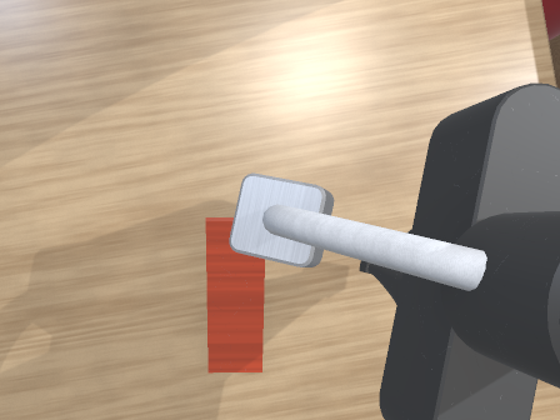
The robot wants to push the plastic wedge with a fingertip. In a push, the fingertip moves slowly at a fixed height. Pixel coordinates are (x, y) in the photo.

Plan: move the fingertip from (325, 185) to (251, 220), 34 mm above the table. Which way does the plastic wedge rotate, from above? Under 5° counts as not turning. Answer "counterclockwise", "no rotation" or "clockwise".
counterclockwise
